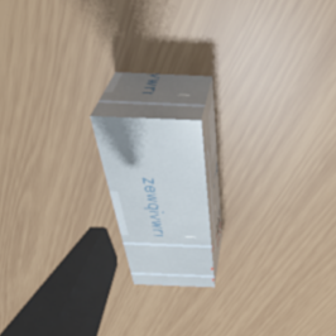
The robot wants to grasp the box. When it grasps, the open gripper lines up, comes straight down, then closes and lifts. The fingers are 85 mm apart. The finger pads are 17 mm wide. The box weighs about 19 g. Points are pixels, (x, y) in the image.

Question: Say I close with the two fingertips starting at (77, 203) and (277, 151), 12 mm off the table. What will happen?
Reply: It's held firmly, and lifts cleanly.
